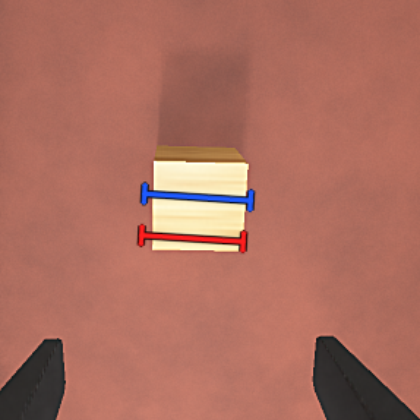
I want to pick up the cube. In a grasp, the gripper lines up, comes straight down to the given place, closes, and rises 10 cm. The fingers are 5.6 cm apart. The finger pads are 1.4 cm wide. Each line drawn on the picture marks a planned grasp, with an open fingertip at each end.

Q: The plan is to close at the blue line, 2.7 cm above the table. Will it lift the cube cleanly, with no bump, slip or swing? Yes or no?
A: Yes
